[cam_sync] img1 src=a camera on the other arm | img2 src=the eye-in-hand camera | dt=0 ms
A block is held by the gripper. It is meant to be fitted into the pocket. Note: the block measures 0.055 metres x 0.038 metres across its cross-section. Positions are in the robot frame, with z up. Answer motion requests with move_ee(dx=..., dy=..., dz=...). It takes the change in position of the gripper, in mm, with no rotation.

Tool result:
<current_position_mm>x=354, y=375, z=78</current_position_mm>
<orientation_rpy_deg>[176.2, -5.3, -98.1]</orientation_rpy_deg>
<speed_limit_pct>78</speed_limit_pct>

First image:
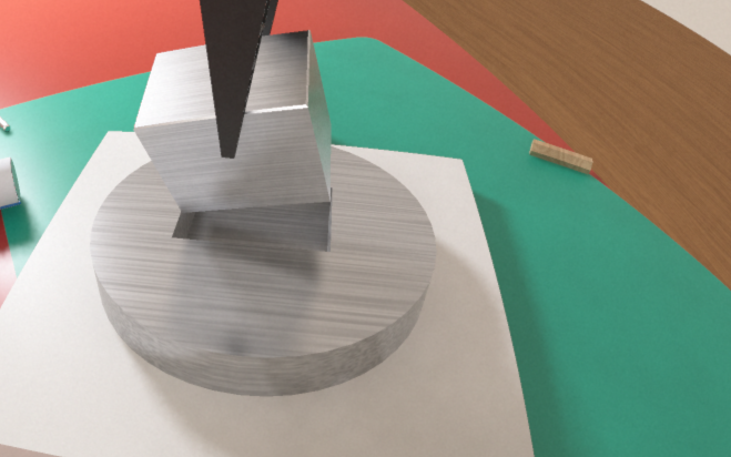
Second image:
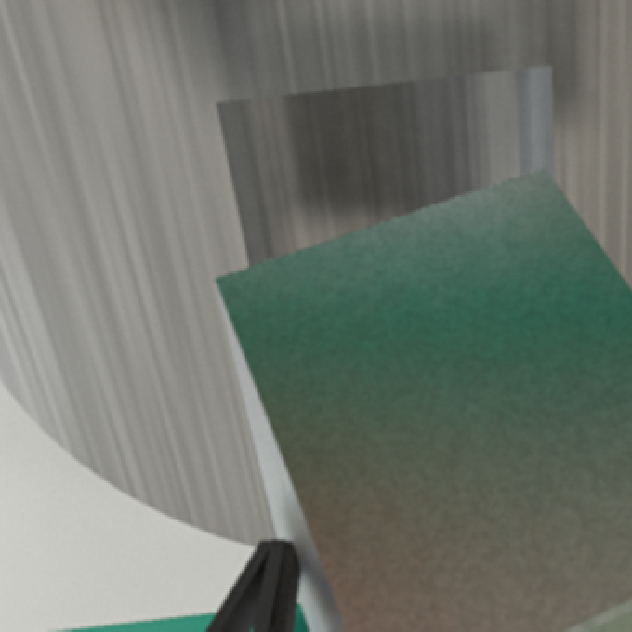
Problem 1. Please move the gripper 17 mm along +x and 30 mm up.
move_ee(dx=17, dy=0, dz=30)
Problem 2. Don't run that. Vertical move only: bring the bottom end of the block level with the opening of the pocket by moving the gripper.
move_ee(dx=0, dy=0, dz=-19)
